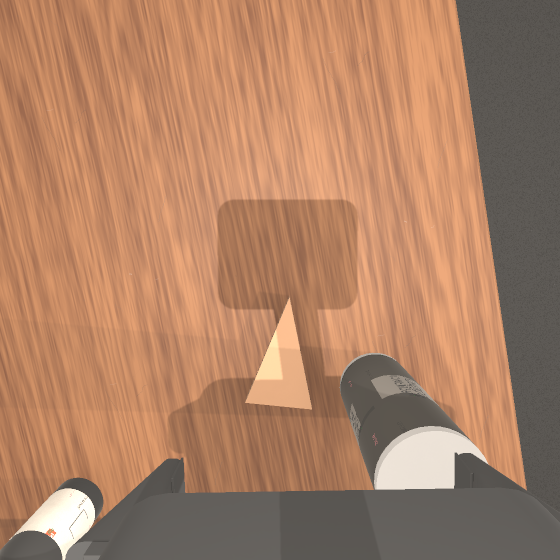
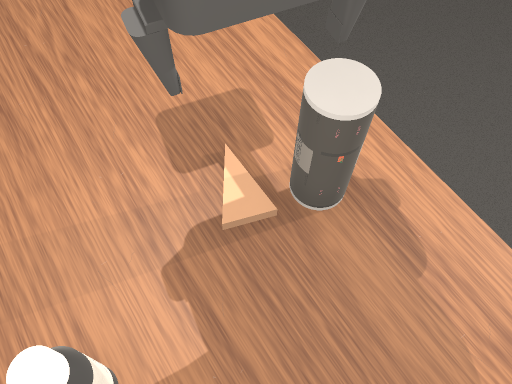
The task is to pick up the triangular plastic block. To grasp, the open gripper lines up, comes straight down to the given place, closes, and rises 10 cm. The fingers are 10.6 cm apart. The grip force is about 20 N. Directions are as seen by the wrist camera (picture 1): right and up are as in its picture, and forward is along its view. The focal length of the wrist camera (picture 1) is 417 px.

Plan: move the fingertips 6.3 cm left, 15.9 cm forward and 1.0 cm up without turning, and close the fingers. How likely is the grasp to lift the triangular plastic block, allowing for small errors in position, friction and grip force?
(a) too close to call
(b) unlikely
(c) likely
b
